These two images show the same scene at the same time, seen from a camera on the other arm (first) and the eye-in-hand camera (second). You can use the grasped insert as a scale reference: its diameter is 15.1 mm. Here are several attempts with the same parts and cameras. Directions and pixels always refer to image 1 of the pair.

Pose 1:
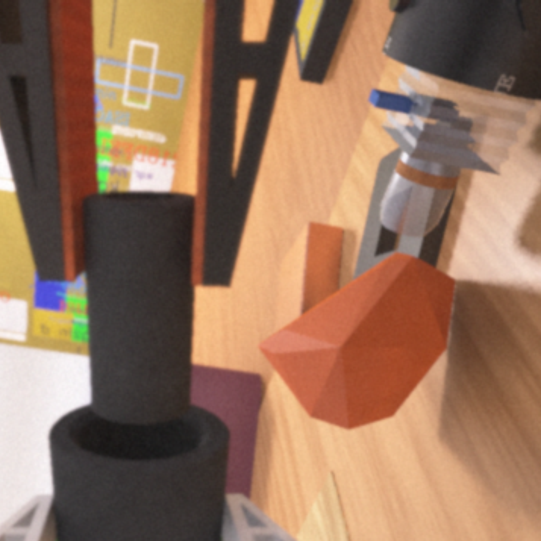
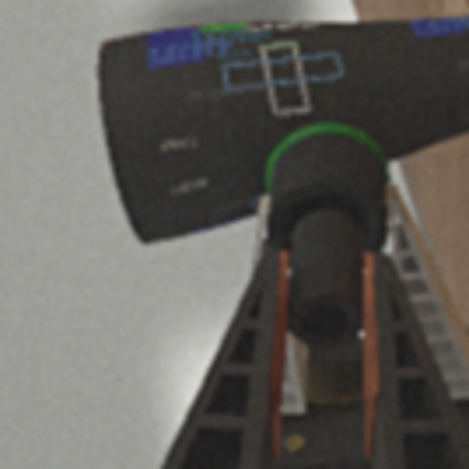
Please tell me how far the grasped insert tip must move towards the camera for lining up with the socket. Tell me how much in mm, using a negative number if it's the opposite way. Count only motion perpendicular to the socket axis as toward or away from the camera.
1

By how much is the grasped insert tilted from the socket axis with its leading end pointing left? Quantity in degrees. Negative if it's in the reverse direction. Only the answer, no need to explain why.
0
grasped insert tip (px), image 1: (140, 404)
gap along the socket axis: 4 mm

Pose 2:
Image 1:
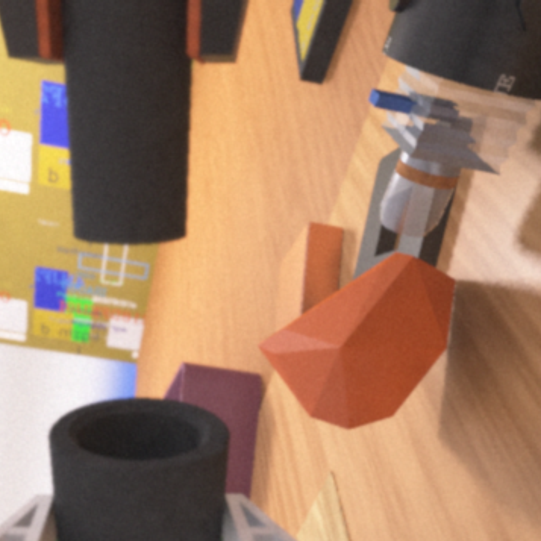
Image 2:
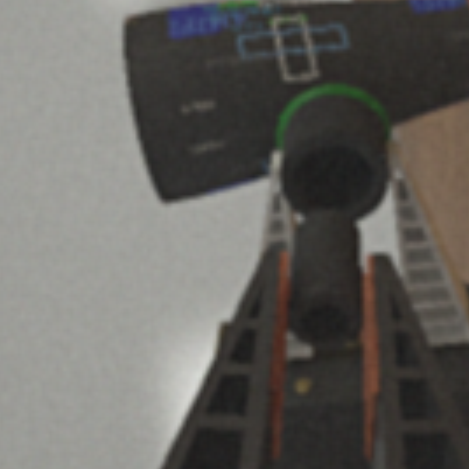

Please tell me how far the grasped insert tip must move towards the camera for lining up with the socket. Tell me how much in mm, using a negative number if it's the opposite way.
2

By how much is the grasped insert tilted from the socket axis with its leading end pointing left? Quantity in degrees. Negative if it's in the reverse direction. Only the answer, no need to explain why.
0
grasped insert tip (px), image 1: (130, 234)
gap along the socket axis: 27 mm

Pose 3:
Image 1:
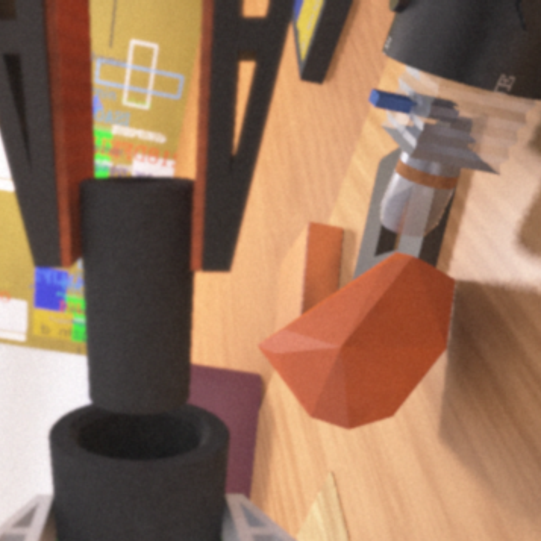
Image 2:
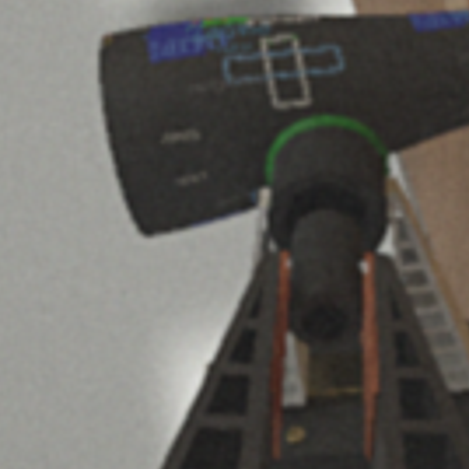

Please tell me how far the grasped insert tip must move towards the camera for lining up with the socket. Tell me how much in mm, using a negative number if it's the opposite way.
0

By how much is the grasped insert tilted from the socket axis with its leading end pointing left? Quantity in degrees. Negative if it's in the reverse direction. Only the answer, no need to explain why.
0
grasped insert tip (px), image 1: (139, 394)
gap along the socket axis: 5 mm

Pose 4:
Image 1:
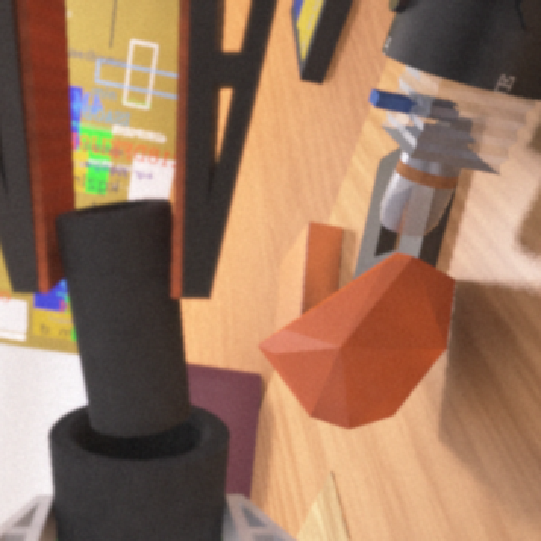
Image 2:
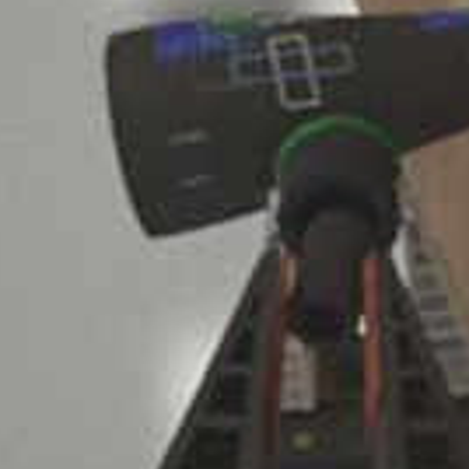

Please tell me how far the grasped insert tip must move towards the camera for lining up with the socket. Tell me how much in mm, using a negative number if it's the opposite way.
-1

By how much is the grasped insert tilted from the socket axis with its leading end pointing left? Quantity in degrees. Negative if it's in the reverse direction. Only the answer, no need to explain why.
-7
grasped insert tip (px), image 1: (140, 415)
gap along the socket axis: 3 mm

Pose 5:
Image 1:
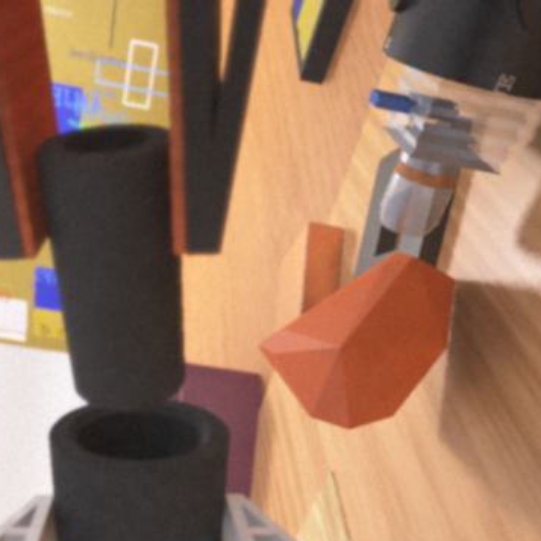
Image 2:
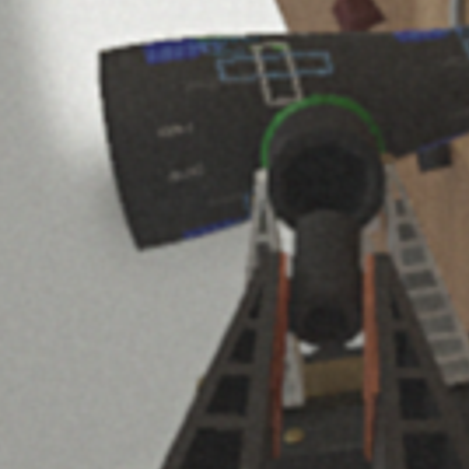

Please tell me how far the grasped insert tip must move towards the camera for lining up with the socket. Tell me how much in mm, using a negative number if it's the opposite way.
-8

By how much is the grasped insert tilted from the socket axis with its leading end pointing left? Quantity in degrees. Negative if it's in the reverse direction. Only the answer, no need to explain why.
-4
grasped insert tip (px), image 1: (129, 379)
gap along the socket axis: 11 mm

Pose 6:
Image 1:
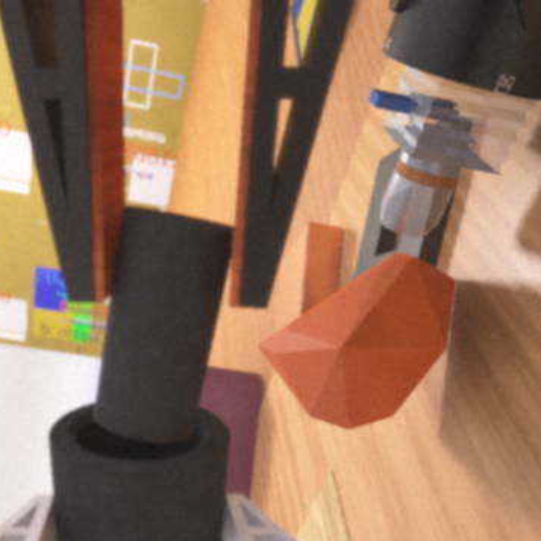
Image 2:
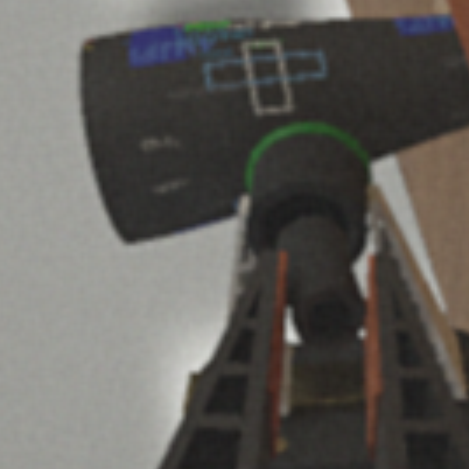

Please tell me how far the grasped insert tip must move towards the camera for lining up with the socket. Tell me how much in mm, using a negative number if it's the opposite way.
-2

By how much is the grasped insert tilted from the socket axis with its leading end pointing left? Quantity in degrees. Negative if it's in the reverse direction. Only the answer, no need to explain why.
10
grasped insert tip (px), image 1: (143, 422)
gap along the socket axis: 2 mm
